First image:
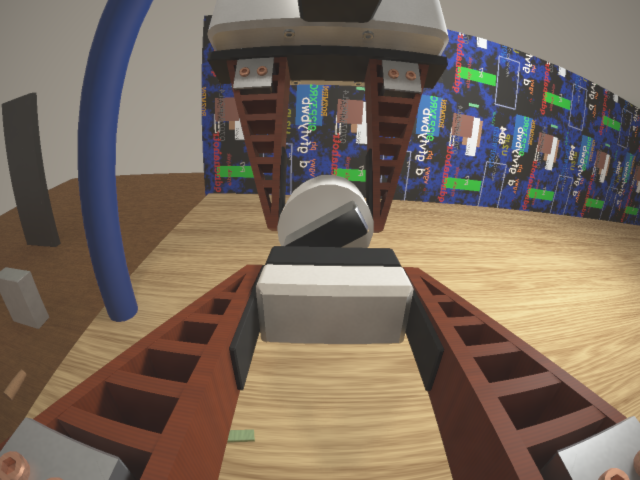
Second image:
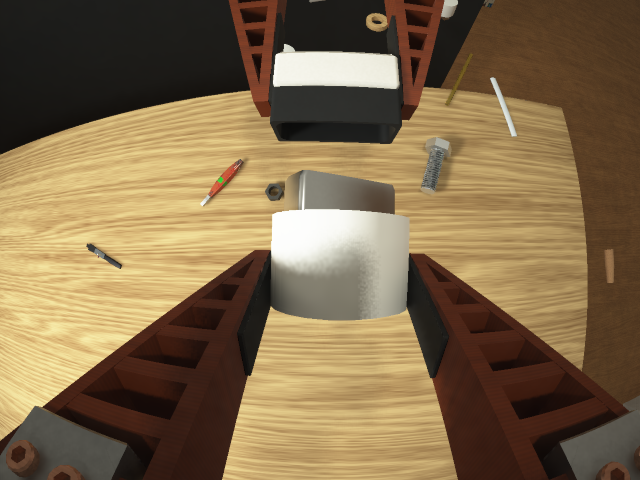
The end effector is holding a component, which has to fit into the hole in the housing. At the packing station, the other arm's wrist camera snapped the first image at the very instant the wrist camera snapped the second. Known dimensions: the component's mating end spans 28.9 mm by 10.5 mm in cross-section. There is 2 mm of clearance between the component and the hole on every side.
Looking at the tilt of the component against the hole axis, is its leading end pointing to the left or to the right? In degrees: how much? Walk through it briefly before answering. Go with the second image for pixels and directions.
Leading end at (342, 180)
30 mm back along its center line: (339, 296)
If it were straight, that would be at (340, 296)
The difference has a component of 0.7 px to the left
At about 3.86 px/mm, that's 0.7 / 3.86 = 0.2 mm
Its back end leans asin(0.2 / 30) = 0° that way
Final answer: 0°

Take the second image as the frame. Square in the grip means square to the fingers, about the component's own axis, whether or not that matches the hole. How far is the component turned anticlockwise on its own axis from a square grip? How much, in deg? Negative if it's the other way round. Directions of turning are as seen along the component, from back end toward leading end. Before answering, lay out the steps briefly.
Across its leading end, its midline runs from (294, 173) to (382, 187)
Square in the fingers, that would run from (290, 179) to (394, 183)
So it's rolled about 31° clockwise
Final answer: -31

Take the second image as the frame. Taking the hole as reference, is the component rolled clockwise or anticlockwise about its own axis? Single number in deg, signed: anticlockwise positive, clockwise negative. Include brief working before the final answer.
Across its leading end, its midline runs from (294, 173) to (382, 187)
Matched to the hole, that would run from (290, 179) to (394, 183)
So it's rolled about 31° clockwise
Final answer: -31

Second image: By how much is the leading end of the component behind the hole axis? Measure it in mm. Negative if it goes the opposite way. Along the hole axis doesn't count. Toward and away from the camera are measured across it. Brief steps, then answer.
The second image: leading end at (342, 180), hole at (335, 132)
The first image: leading end at (325, 240), hole at (332, 273)
Let g be the gap along the axis, d the offset away from the second image's camera, and s the offset to the right in the second image
s ≈ 2.1 mm
In the second image it looks 12.6 mm out along the axis: 0.93 g + 0.36 d = 12.6
In the first image it looks 11.4 mm out along the axis: 0.45 g - 0.89 d + 0.1 s = 11.4
Solving: g = 15.4 mm, d = -4.8 mm
Final answer: -4.8

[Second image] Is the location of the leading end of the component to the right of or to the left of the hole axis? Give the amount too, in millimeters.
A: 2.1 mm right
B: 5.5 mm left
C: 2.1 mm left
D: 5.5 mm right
A

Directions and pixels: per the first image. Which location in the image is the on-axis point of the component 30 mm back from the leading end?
(325, 215)

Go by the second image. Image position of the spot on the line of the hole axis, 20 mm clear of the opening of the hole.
(334, 200)

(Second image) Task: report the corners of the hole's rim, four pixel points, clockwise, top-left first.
(274, 122), (397, 125), (387, 142), (281, 140)

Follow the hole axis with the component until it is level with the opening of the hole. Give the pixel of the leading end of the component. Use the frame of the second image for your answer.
(343, 126)

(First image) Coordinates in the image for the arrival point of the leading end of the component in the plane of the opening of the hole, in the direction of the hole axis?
(325, 258)

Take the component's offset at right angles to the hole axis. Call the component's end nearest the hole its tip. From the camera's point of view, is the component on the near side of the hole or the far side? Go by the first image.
The near side.

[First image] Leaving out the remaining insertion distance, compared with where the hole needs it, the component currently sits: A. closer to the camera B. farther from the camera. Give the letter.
A

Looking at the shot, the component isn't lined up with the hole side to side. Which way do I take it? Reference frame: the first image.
Right

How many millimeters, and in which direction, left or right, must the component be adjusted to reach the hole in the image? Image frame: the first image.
1.7 mm, right
